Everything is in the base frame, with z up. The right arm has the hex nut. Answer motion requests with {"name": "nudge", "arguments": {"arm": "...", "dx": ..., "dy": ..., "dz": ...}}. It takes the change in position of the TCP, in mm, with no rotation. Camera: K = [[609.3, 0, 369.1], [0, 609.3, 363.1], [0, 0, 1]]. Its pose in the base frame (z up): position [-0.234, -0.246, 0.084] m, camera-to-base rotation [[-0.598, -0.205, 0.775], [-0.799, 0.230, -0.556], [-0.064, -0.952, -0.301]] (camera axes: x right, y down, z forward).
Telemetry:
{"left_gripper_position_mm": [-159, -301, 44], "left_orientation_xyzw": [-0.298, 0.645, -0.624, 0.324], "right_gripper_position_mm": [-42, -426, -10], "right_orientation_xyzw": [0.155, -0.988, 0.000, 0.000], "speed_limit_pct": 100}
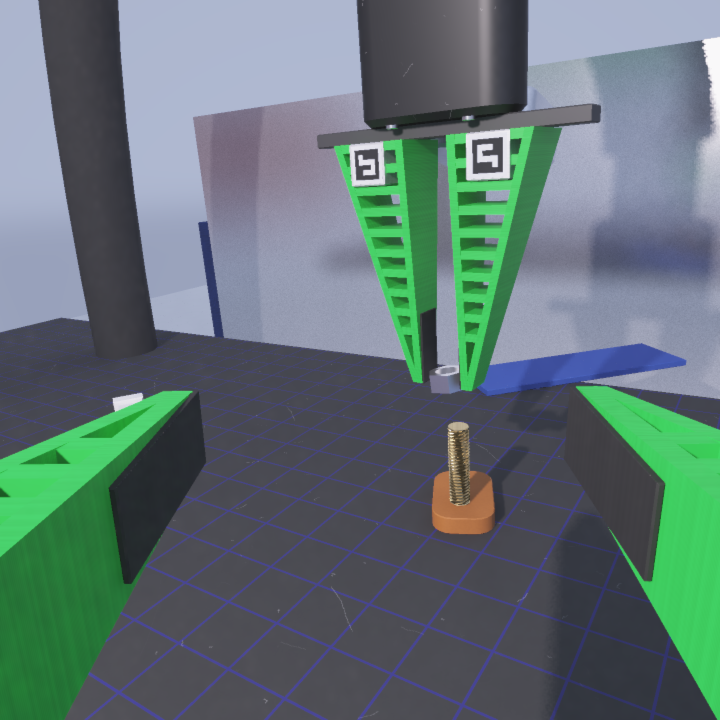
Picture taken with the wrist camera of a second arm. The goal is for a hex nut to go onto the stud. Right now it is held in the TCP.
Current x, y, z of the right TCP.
[-42, -426, -10]
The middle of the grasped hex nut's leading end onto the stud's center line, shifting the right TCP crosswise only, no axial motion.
{"name": "nudge", "arguments": {"arm": "right", "dx": -3, "dy": -2, "dz": 0}}
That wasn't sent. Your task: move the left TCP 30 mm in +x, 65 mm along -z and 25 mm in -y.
{"name": "nudge", "arguments": {"arm": "left", "dx": 30, "dy": -25, "dz": -65}}
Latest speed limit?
100%
